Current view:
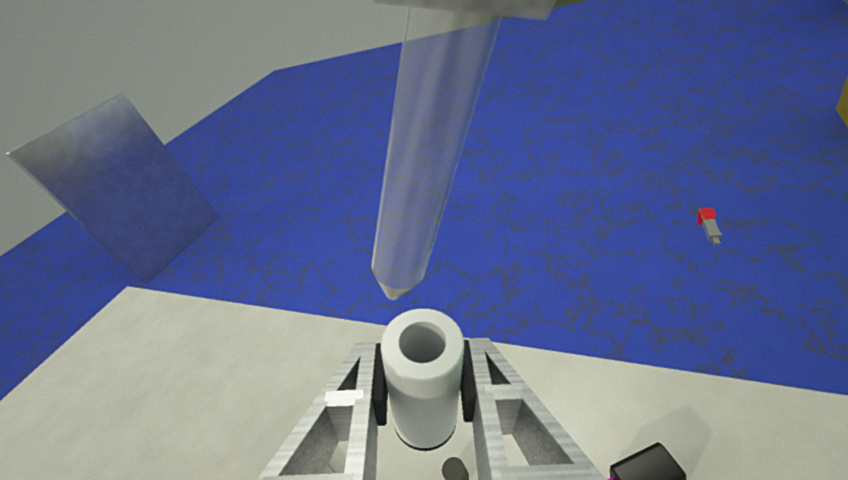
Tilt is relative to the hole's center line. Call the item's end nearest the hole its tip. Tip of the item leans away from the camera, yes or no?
Yes
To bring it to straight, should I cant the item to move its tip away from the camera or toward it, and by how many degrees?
Tip toward the camera, 4°
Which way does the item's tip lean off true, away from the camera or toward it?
Away
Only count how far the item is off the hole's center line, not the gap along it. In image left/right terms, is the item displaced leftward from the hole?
Yes
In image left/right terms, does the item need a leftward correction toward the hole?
No
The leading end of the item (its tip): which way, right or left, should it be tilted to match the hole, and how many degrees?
Right, 11°
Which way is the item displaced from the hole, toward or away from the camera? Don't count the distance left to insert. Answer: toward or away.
toward
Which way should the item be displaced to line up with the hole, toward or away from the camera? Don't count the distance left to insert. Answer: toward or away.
away
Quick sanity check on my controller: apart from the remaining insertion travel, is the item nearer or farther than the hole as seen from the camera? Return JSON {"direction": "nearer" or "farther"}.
{"direction": "nearer"}
